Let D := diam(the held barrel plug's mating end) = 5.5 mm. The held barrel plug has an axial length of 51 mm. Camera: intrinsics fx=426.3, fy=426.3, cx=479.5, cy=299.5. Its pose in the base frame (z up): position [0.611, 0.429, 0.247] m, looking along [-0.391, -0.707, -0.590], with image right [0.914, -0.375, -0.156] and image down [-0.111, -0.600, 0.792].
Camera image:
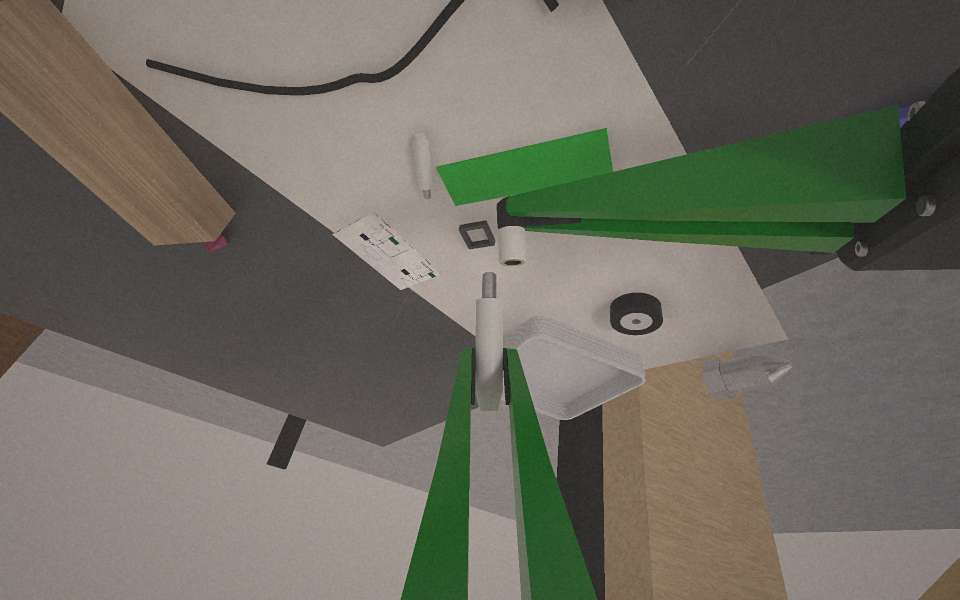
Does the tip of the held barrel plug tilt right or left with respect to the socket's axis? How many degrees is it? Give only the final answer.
Right, 2 degrees

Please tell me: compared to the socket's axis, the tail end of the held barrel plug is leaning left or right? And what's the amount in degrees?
Left, 2 degrees

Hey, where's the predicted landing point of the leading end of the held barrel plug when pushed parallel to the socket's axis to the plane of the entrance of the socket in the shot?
(489, 272)

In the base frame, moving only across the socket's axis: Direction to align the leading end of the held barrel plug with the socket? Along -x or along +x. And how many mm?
+x, 12.4 mm

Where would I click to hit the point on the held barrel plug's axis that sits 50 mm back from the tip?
(489, 406)

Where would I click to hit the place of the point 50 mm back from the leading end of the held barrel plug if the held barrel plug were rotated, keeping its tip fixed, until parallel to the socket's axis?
(494, 406)

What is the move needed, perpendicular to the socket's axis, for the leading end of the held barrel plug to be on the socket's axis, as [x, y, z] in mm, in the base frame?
[12.4, 7.1, 3.6]

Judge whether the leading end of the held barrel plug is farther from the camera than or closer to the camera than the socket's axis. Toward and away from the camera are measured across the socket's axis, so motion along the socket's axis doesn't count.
Farther

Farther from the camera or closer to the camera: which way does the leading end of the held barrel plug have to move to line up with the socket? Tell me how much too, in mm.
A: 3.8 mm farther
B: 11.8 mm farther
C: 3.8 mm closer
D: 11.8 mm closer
D

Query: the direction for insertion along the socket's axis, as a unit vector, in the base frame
[0.00, 0.45, -0.89]

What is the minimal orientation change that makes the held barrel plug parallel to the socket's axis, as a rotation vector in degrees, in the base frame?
[2, 1, 1]

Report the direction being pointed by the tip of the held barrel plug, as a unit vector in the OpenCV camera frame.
[0.01, -0.97, 0.22]

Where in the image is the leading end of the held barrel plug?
(489, 273)

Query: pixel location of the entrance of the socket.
(512, 262)

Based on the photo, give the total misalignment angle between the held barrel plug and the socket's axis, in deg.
2 degrees
